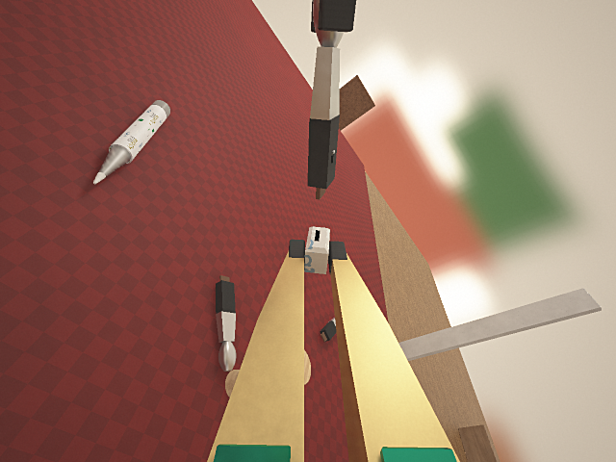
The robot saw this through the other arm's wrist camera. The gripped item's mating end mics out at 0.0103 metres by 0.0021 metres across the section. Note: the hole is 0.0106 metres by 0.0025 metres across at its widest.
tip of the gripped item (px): [320, 195]
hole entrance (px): [317, 235]
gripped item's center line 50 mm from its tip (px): [327, 82]
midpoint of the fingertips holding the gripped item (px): [329, 31]
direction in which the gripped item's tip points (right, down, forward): [-0.03, 0.86, 0.52]
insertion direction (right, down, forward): [-0.05, 0.83, 0.55]
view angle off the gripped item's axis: 66°
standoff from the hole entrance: 24.3 mm
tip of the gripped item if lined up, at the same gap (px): [320, 195]
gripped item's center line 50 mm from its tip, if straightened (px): [330, 83]
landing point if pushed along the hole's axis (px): [317, 235]

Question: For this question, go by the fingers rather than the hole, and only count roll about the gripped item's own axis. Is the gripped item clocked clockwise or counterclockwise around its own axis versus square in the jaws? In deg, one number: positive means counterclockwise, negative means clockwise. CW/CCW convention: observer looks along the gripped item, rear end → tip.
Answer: -25

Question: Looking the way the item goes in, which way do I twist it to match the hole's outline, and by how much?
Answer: Counterclockwise, 14°

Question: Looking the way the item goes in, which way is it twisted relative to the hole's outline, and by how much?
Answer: Clockwise, 14°

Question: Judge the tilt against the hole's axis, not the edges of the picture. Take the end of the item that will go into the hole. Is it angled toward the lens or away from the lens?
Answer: Toward the lens

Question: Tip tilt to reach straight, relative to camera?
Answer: 3° away from the camera.

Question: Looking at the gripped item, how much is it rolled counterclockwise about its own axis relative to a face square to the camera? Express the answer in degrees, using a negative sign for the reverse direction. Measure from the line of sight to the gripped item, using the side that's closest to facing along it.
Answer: -16
